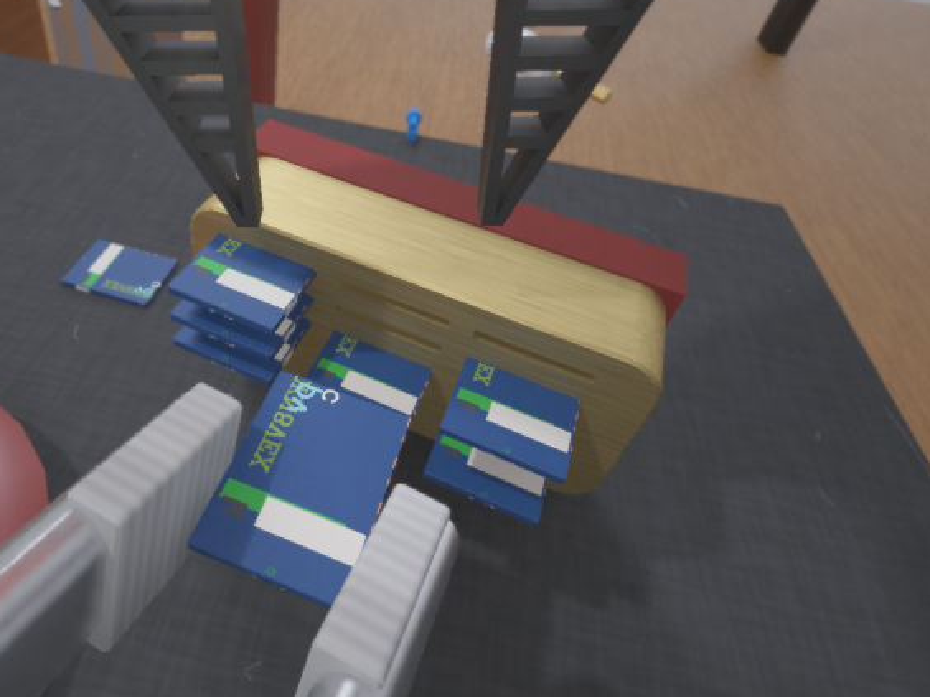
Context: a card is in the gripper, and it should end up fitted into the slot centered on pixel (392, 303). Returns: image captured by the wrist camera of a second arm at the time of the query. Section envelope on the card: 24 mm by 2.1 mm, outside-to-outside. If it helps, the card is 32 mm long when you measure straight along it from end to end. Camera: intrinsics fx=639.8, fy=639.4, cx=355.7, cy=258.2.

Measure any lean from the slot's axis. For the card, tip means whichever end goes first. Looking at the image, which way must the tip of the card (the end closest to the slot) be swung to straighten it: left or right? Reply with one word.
right

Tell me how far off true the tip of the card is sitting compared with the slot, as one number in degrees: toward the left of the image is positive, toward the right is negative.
4°

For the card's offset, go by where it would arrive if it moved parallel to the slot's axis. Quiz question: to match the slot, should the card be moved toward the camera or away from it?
Away from it

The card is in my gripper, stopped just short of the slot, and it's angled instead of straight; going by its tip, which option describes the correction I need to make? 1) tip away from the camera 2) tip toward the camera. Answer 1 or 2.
1

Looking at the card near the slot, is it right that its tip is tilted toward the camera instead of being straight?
Yes

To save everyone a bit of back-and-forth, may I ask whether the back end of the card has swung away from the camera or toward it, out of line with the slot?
Away
